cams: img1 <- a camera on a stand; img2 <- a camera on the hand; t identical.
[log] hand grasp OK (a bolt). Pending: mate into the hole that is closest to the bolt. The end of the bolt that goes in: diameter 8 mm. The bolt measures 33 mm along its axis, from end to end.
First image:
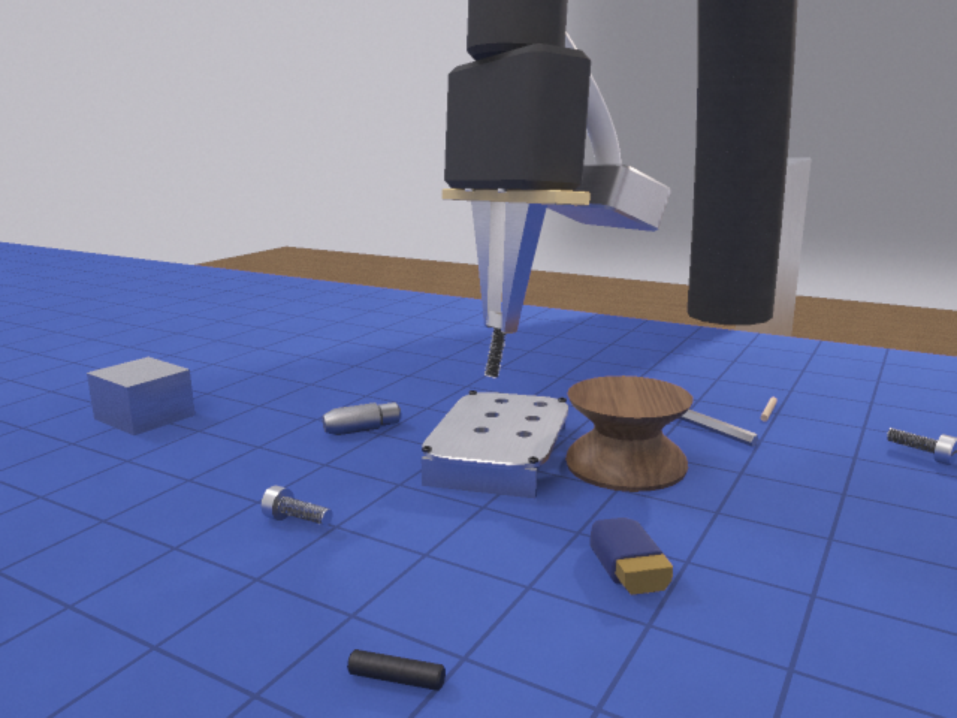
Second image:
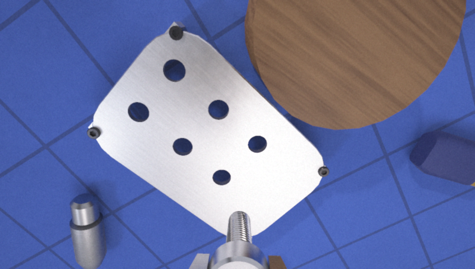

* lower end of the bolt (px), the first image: (491, 376)
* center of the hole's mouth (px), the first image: (481, 430)
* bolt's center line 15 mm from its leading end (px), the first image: (496, 347)
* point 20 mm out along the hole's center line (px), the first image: (481, 395)
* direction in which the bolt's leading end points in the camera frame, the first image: [-0.19, 0.98, 0.12]
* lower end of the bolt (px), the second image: (239, 220)
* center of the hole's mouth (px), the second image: (221, 177)
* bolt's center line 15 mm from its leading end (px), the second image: (239, 244)
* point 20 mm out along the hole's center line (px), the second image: (221, 204)
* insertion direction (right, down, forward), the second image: [-0.04, -0.40, 0.92]
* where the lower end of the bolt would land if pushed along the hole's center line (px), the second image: (236, 172)
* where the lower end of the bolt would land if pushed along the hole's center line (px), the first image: (491, 433)
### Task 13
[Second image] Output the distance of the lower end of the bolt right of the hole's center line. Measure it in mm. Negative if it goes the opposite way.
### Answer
7
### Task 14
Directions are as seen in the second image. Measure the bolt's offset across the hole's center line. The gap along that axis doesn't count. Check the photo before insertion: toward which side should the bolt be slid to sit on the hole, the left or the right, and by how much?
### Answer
The left, 7 mm
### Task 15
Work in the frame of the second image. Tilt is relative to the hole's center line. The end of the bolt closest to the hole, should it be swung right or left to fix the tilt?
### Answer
It should be swung left.
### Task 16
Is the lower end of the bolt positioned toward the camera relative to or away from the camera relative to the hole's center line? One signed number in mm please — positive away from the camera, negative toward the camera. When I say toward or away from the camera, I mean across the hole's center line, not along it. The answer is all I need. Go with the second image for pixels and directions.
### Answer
-2
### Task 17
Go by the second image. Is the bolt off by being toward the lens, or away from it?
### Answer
Toward the lens, 2 mm.
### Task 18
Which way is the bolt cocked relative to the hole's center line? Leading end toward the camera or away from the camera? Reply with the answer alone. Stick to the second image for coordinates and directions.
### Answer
away
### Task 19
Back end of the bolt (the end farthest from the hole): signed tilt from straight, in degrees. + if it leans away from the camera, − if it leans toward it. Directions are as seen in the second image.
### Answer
-14.8°
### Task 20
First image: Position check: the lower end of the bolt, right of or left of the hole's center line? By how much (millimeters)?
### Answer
5 mm right
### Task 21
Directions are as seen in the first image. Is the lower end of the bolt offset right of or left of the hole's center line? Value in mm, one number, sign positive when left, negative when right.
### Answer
-5
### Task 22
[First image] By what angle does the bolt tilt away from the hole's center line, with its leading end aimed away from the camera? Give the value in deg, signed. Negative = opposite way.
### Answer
-10.4
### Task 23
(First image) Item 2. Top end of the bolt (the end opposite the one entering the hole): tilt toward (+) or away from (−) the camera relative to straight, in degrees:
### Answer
-10.4°
